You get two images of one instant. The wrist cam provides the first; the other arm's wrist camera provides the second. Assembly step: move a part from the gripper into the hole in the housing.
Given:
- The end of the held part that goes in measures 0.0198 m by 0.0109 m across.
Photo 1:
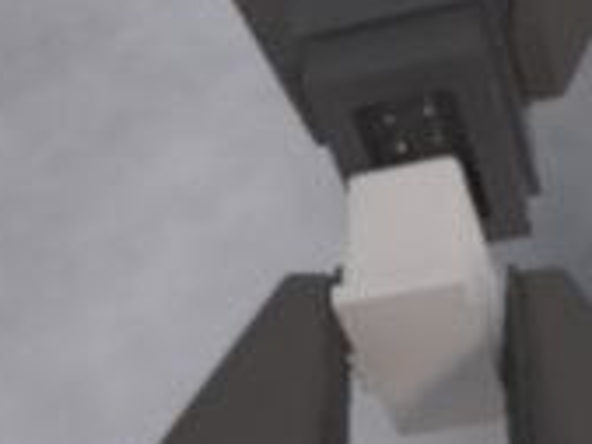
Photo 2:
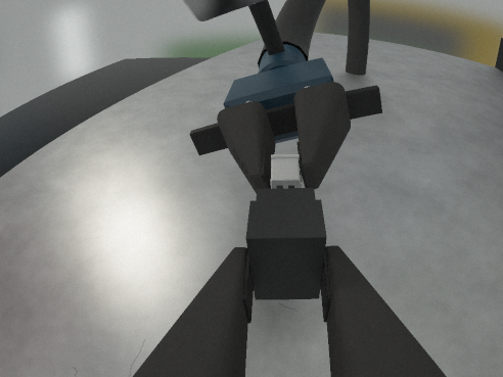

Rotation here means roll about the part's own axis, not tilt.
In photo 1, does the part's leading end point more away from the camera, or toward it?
away
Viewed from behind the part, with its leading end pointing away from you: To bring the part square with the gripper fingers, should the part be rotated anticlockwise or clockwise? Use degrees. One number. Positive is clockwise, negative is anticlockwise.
14
